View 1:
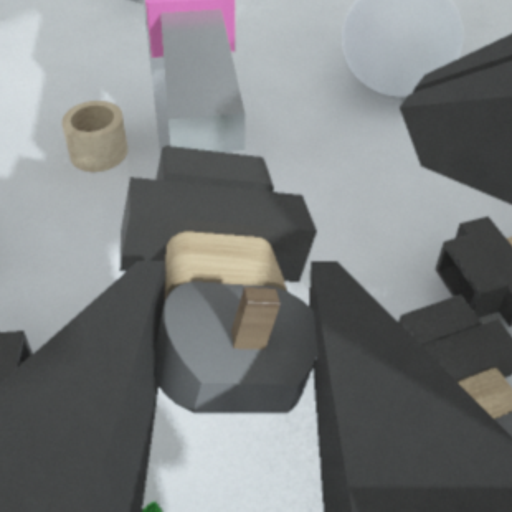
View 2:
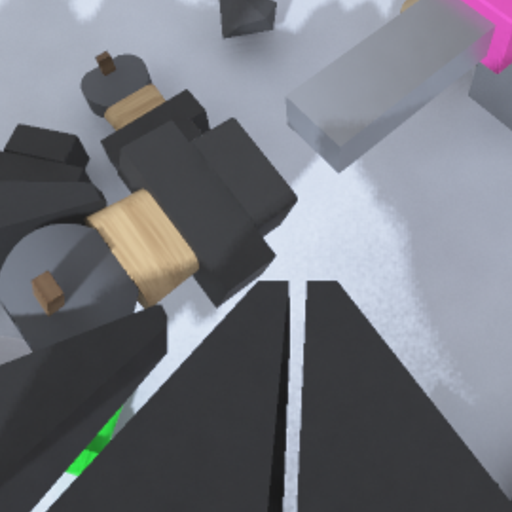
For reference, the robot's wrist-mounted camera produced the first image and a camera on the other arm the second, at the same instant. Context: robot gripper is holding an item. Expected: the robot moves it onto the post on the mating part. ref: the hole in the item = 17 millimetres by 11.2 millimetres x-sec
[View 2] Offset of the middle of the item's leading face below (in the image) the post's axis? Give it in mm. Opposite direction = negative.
-1
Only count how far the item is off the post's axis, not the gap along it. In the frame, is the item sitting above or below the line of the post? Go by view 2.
Above
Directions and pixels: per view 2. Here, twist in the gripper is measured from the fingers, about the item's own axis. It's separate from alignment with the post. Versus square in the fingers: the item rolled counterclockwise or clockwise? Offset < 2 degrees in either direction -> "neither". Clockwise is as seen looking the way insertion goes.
clockwise
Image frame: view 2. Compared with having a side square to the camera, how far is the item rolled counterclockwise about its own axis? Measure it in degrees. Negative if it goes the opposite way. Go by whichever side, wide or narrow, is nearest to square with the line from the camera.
13
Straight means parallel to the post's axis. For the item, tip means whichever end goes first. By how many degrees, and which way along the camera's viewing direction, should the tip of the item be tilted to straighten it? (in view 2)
9° toward the camera
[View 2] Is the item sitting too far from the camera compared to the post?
Yes
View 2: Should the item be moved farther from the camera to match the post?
No
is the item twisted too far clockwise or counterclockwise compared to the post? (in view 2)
clockwise
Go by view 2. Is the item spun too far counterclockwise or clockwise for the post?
Clockwise
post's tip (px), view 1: (207, 135)
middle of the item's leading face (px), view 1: (207, 182)
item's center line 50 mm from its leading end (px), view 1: (245, 393)
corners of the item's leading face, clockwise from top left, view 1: (162, 144), (265, 156), (248, 216), (149, 207)
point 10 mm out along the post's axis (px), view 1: (212, 166)
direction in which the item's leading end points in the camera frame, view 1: [-0.17, -0.47, 0.87]
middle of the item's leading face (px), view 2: (257, 171)
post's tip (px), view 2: (312, 135)
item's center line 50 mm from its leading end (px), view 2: (22, 325)
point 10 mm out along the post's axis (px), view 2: (275, 163)
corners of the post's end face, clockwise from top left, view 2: (285, 95), (340, 147), (339, 174), (287, 124)
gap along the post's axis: 14 mm
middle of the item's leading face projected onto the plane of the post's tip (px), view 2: (308, 133)
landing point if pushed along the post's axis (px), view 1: (202, 139)
